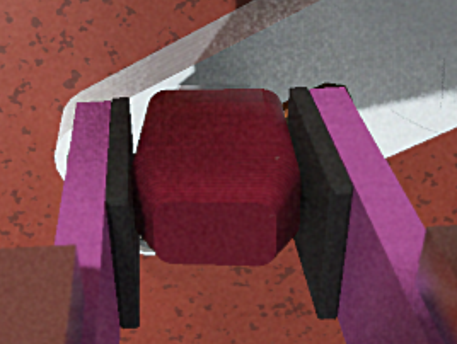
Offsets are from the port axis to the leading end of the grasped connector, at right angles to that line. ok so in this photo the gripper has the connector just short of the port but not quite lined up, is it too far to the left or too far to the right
too far to the left
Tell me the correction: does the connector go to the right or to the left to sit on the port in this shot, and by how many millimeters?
To the right, 11.8 millimeters
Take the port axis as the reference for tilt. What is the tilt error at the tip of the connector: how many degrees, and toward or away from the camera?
12° away from the camera
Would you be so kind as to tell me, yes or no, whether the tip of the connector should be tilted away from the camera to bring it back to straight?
No
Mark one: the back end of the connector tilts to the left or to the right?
left
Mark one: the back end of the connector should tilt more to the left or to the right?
right
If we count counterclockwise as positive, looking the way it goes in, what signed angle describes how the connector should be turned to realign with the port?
27°
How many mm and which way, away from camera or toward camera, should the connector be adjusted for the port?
8.6 mm away from the camera.
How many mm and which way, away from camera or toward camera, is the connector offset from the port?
8.6 mm toward the camera.
